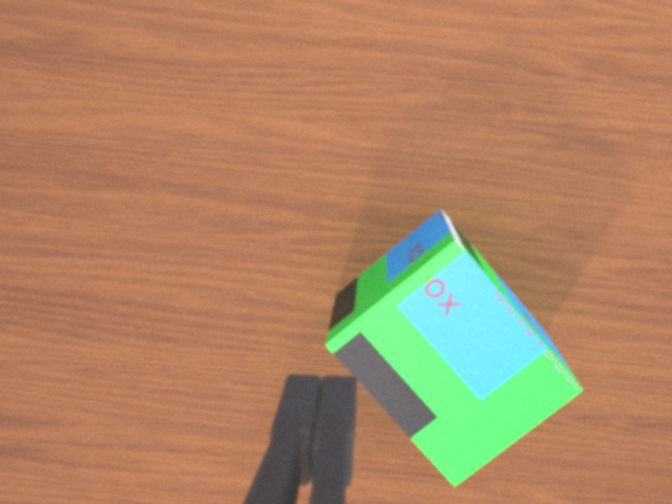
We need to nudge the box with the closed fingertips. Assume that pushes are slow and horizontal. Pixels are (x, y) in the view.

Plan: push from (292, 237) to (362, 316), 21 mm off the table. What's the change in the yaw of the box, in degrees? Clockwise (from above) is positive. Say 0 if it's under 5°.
-11
